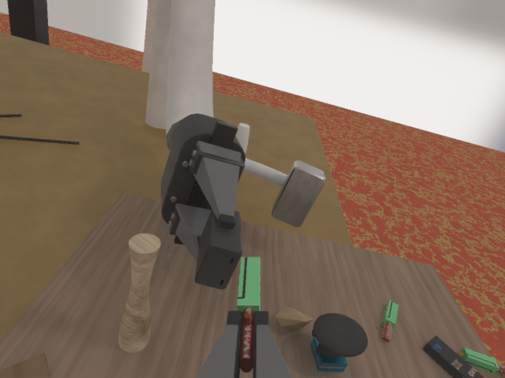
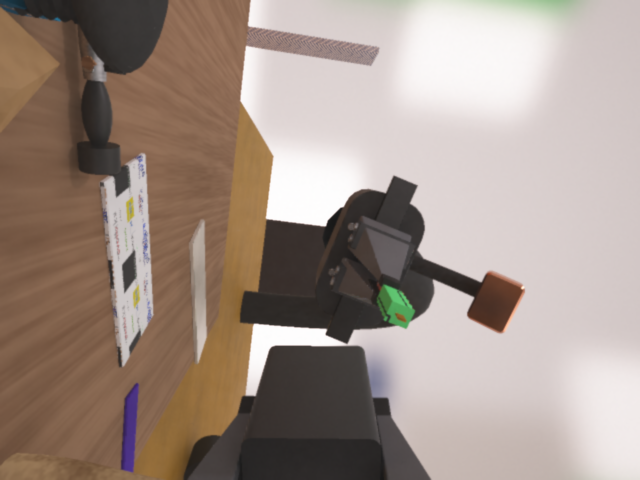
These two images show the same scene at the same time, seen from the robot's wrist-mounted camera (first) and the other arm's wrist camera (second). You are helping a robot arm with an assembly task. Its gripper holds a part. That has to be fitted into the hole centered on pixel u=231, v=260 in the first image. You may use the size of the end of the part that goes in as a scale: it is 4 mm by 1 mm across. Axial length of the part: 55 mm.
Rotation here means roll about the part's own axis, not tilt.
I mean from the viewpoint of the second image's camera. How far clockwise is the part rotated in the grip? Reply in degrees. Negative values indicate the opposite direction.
0

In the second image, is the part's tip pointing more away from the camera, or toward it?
Toward

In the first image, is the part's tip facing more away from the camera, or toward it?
Away

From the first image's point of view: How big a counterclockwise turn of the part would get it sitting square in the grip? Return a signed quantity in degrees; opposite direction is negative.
0
